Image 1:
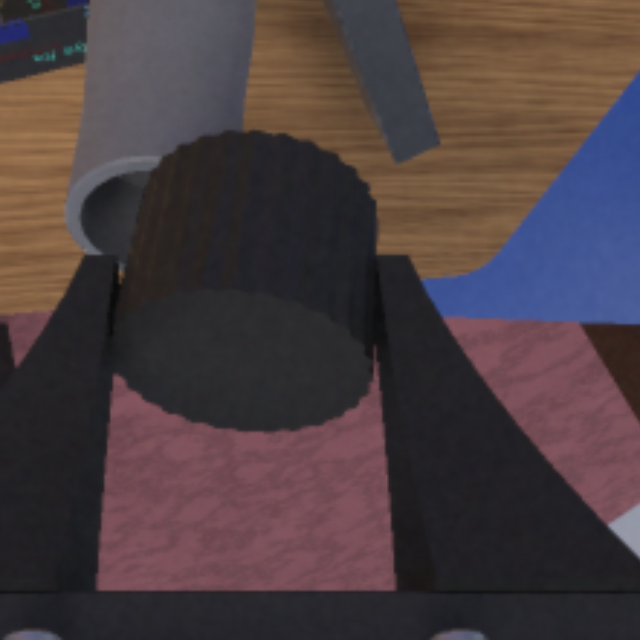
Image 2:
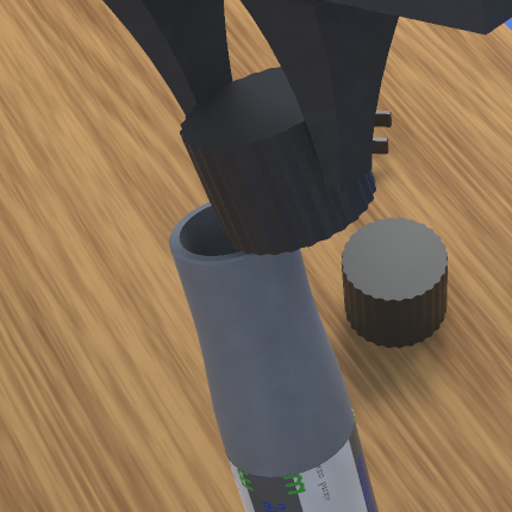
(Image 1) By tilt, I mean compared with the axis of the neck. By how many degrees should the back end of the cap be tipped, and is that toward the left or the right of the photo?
6°, toward the right.

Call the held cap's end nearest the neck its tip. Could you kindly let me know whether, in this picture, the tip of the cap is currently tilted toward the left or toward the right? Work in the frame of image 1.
The tip is tilted toward the right.

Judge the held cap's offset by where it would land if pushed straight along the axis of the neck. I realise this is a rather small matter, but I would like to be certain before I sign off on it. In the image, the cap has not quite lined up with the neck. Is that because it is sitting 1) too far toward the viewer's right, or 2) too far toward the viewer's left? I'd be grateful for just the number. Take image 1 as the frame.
1

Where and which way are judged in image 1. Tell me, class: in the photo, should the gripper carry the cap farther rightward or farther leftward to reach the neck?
It should carry it farther leftward.

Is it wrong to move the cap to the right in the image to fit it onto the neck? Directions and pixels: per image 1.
Yes

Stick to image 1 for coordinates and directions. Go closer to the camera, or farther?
Farther.

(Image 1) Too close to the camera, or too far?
Too close.

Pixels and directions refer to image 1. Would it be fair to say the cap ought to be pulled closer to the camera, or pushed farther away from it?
pushed

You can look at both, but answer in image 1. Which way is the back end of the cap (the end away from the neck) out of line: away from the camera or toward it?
Away from the camera

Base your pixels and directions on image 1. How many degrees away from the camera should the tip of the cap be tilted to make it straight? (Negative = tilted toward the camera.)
4°

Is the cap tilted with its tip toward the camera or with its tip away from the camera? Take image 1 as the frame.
It's tilted 4° with its tip toward the camera.
